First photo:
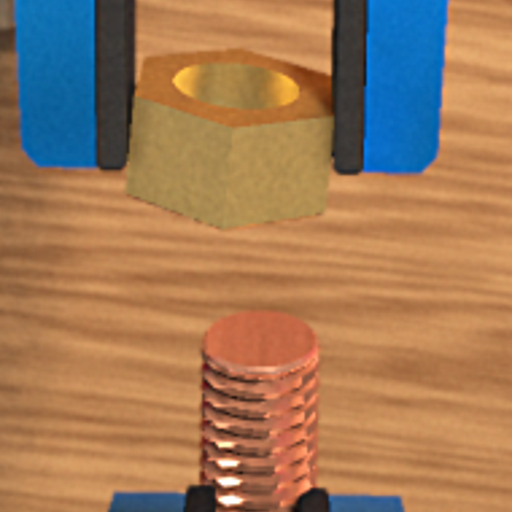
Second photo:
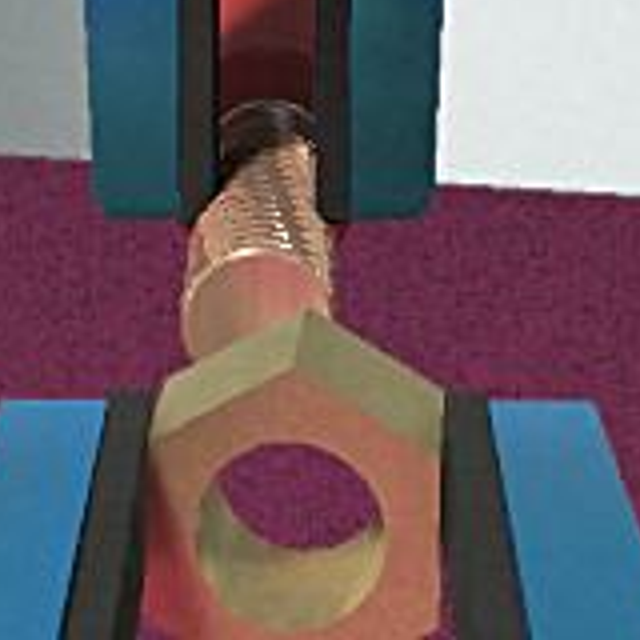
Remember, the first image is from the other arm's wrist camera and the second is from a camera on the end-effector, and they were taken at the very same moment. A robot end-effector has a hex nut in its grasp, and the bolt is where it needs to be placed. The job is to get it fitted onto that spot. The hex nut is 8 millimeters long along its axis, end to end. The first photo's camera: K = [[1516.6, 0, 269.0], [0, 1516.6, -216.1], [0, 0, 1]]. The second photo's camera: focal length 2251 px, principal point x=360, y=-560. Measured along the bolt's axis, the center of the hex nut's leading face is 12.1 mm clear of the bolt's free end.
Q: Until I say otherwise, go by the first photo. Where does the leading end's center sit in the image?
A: x=226, y=182
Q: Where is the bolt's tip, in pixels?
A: x=260, y=337
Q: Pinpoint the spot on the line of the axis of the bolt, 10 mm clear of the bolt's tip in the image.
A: x=262, y=222
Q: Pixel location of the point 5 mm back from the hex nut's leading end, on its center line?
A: x=232, y=125
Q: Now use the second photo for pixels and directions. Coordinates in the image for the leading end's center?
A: x=304, y=462
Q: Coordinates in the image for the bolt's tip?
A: x=258, y=324
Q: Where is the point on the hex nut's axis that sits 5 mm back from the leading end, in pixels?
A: x=296, y=504
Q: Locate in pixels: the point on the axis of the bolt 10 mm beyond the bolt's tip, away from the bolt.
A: x=254, y=396
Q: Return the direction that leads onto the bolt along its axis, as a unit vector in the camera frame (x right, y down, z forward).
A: [-0.02, -0.03, 1.00]
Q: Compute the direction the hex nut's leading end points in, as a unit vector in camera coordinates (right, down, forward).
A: [0.07, -0.02, 1.00]
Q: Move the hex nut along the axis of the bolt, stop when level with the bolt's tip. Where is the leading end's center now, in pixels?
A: x=305, y=369
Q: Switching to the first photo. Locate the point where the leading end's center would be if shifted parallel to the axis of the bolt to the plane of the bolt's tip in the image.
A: x=225, y=319
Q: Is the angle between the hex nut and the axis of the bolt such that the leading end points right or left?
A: left
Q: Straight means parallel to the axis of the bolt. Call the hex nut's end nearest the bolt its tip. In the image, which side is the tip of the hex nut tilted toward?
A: Left
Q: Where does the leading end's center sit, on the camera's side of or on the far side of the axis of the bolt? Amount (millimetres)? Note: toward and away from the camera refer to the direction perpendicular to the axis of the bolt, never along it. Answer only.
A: far side, 2.9 mm
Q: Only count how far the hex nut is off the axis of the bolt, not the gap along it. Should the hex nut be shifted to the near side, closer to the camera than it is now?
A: Yes
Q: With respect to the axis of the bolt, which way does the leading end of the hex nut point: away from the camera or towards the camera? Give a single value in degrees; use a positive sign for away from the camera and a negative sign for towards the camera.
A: 0
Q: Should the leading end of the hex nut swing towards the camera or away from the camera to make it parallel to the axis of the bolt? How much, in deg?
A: 0 degrees
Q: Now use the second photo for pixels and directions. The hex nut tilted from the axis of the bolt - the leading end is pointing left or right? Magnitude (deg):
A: right, 5 degrees
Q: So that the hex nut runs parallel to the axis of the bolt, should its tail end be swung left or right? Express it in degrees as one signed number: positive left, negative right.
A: -5
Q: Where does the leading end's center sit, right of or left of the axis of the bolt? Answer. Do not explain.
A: right
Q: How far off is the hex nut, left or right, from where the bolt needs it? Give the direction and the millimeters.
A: 3.0 mm right
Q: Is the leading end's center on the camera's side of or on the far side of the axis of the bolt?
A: far side
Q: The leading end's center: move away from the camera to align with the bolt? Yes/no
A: no
